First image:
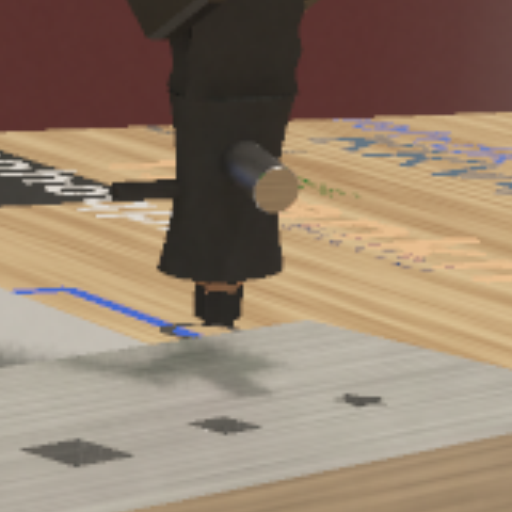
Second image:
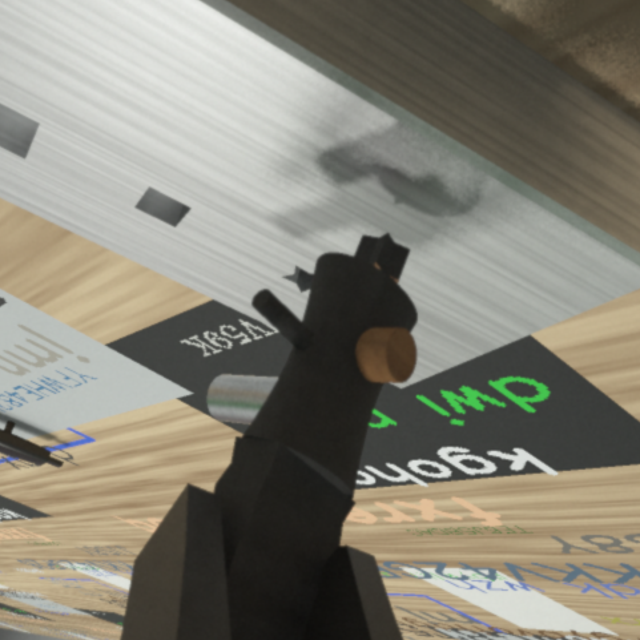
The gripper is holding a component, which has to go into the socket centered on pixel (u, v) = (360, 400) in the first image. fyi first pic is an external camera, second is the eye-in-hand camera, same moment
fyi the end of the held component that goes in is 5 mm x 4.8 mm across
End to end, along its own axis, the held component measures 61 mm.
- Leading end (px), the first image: [217, 320]
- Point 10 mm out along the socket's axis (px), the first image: [367, 302]
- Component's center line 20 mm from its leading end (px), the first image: [229, 134]
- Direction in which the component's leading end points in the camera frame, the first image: [-0.06, 0.95, 0.29]
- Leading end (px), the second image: [386, 245]
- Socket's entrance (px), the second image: [306, 280]
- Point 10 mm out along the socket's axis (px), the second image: [287, 351]
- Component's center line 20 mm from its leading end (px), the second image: [316, 423]
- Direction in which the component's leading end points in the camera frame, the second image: [0.37, -0.86, 0.35]
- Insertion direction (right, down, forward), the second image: [0.25, -0.88, 0.41]
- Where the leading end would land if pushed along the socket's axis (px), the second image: [394, 208]
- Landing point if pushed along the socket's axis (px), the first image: [214, 364]

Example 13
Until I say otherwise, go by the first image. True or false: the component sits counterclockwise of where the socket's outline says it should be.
False.

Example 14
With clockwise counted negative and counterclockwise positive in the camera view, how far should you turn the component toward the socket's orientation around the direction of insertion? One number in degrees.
+25°

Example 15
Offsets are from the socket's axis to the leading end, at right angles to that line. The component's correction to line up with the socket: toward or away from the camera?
Toward

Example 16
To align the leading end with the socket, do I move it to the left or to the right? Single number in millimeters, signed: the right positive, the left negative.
15.0

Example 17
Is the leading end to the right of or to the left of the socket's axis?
Left

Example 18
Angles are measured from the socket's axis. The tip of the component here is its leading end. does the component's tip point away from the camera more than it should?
yes

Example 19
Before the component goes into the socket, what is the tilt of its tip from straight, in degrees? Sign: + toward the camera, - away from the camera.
-8°

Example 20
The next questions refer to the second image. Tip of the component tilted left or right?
Right

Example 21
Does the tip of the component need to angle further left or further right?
Further left

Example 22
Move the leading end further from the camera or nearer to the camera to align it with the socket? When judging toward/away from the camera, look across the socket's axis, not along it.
Further
